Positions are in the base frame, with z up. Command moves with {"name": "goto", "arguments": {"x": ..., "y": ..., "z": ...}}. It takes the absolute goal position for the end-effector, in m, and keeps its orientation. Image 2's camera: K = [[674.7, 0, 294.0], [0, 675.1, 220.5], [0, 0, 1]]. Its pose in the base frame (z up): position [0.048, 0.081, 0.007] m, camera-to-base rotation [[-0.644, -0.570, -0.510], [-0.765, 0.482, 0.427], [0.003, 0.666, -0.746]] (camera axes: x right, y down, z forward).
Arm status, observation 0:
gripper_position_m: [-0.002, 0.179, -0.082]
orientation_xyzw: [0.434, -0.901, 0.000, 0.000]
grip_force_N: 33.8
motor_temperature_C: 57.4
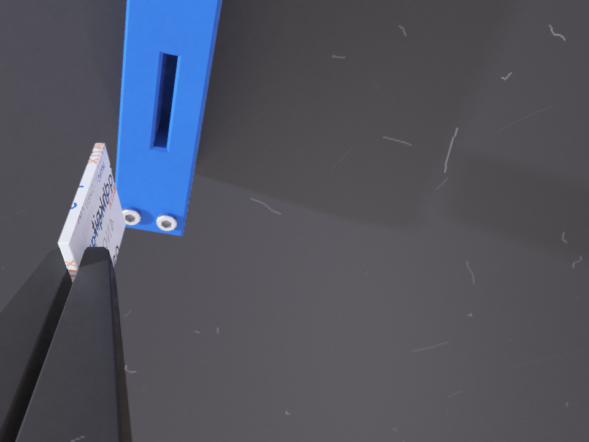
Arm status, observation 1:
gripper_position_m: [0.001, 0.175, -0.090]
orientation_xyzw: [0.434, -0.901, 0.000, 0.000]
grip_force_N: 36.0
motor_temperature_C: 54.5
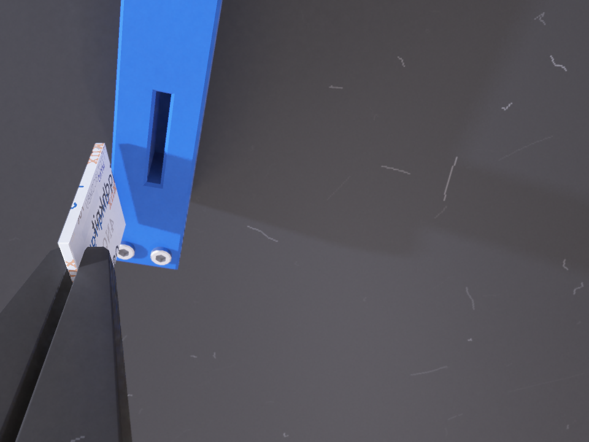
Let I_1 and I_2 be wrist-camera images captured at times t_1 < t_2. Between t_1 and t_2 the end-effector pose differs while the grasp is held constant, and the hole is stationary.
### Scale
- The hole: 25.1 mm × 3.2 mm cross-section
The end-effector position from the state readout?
[0.001, 0.175, -0.090]
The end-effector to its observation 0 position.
{"name": "goto", "arguments": {"x": -0.002, "y": 0.179, "z": -0.082}}
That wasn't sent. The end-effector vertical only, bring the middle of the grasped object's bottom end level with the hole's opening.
{"name": "goto", "arguments": {"x": 0.001, "y": 0.175, "z": -0.092}}
